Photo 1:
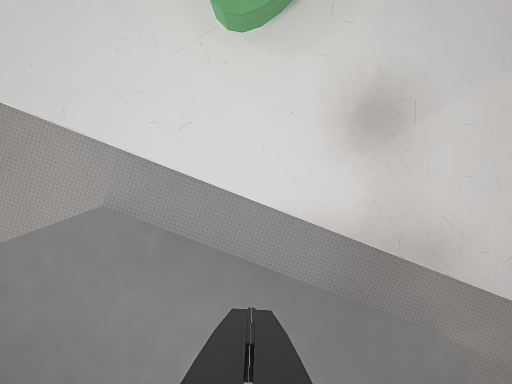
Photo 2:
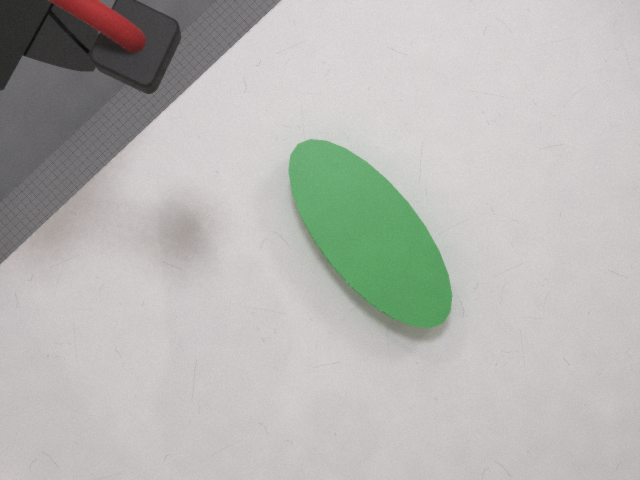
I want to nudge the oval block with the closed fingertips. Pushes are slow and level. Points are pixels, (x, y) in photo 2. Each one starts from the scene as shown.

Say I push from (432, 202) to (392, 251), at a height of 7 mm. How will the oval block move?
It slides, and turns clockwise by about 30° (seen from above).

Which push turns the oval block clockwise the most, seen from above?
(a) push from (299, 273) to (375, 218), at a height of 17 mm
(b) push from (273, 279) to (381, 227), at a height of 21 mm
(a)

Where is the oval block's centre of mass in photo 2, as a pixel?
(368, 234)
